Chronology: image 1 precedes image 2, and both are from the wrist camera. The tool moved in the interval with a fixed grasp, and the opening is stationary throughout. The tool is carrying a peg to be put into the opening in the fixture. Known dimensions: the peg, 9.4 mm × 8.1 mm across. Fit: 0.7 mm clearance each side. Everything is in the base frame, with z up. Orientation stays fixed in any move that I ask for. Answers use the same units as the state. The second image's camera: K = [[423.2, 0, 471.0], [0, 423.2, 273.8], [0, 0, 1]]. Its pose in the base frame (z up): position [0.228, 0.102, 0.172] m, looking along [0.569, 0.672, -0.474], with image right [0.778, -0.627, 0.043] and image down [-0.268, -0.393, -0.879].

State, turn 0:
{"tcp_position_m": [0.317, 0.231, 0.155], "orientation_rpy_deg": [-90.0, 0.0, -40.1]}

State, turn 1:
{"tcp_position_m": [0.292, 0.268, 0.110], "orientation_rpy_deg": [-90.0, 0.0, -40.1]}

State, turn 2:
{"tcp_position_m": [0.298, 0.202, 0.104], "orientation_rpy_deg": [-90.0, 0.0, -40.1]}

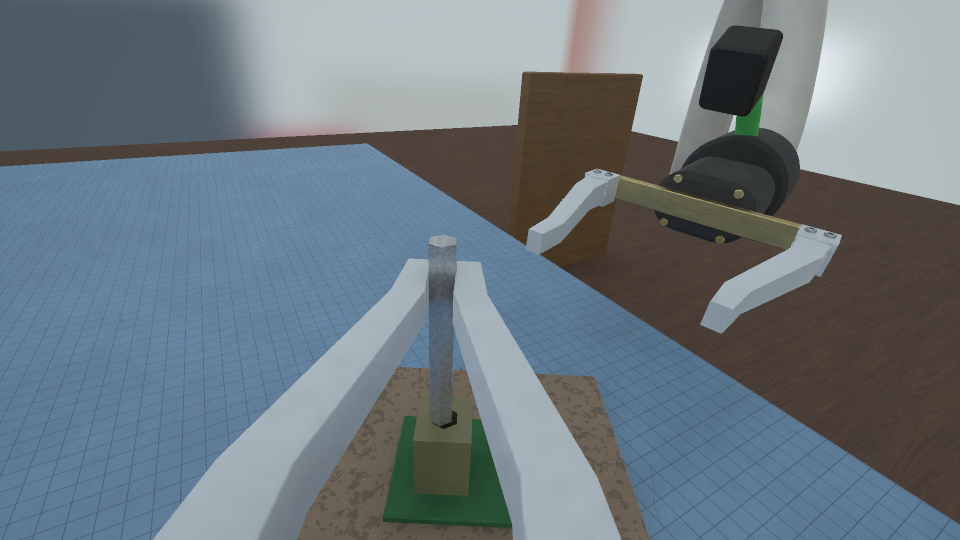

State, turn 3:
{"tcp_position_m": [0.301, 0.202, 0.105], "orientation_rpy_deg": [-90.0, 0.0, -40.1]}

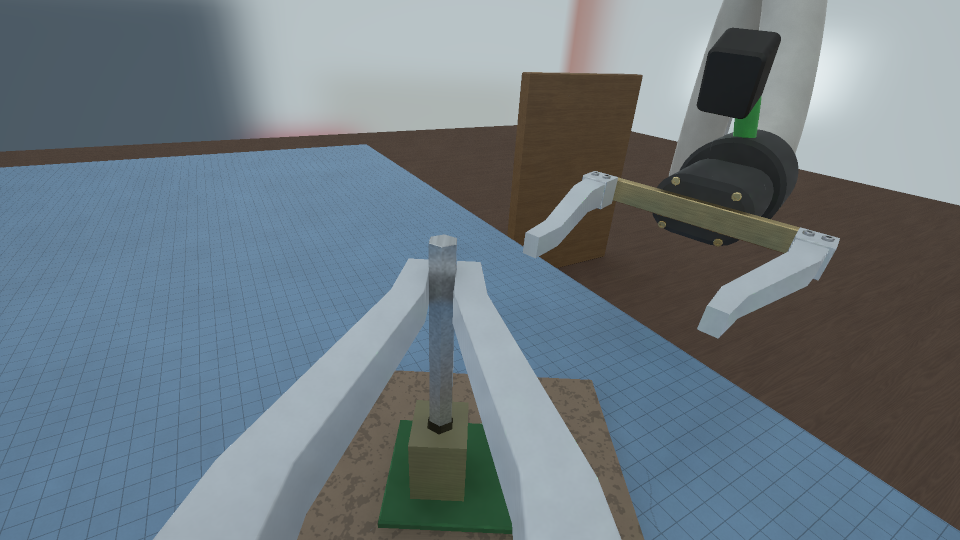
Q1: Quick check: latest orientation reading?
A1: [-90.0, 0.0, -40.1]
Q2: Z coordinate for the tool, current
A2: 0.105 m
